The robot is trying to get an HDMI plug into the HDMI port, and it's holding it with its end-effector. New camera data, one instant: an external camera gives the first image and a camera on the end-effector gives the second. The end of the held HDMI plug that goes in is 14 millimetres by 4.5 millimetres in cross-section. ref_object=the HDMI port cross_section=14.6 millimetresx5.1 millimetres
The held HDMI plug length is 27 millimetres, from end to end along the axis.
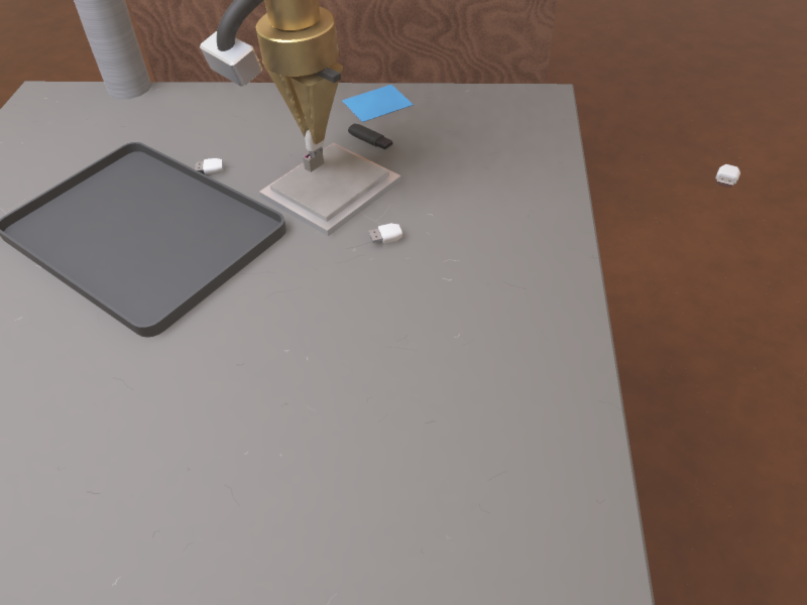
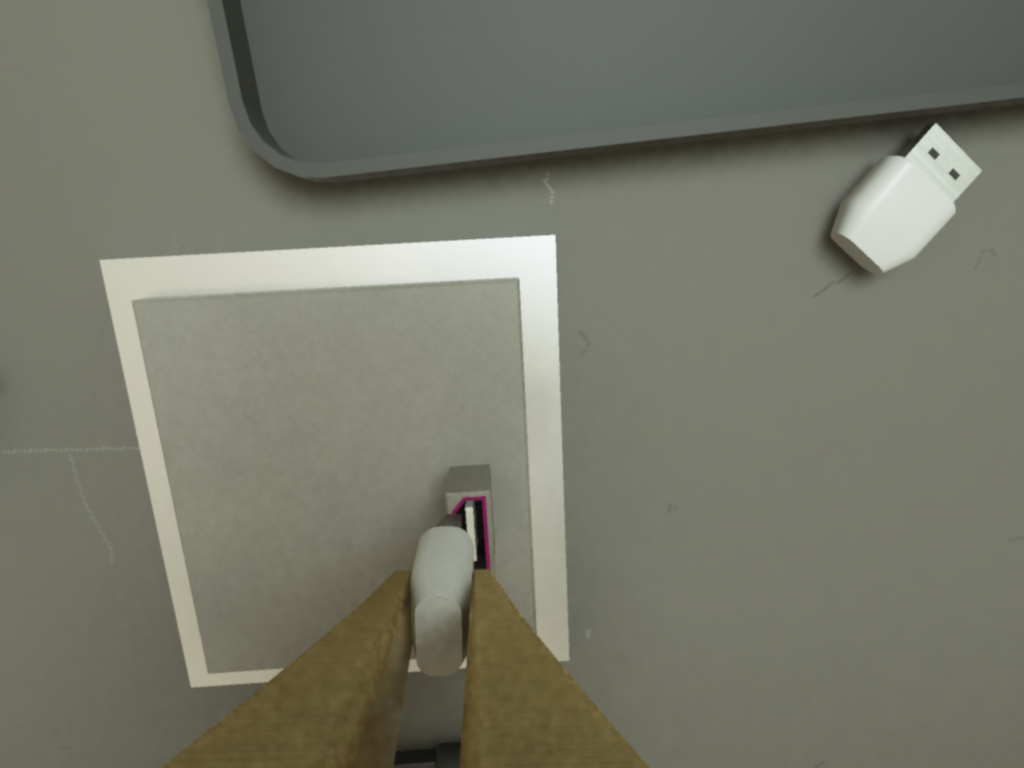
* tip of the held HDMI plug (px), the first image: x=317, y=154
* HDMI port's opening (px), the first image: x=312, y=154
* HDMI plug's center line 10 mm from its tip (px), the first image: x=315, y=145
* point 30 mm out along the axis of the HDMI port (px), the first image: x=308, y=126
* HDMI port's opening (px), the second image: x=471, y=536
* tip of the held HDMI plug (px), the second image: x=449, y=547
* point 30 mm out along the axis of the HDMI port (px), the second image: x=465, y=640
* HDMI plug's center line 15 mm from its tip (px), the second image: x=444, y=592
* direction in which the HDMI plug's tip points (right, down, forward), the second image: [-0.04, -0.23, 0.97]
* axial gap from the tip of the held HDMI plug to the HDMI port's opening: 0 mm
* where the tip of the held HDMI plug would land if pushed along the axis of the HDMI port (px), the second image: x=450, y=547
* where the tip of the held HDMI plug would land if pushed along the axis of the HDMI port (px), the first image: x=317, y=154

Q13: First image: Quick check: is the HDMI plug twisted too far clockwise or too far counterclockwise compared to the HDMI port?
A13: clockwise

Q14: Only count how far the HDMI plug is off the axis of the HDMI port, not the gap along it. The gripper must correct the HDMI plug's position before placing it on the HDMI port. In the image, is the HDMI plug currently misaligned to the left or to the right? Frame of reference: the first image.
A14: To the right

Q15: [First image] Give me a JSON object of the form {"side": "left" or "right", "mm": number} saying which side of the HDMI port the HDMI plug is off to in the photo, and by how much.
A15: {"side": "right", "mm": 4}

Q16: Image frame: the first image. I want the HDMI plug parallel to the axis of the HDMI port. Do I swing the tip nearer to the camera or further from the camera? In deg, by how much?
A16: 0°

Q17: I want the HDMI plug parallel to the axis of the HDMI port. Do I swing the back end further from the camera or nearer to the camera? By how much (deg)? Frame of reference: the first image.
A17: 0°

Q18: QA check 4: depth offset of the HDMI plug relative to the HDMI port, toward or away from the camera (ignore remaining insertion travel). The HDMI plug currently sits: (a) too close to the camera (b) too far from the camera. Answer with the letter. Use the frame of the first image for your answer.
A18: a

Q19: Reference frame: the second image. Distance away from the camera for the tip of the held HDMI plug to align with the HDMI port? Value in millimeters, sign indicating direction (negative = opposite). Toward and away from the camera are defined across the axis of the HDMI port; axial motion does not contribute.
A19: -3

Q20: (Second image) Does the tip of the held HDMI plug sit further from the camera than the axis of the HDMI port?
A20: yes
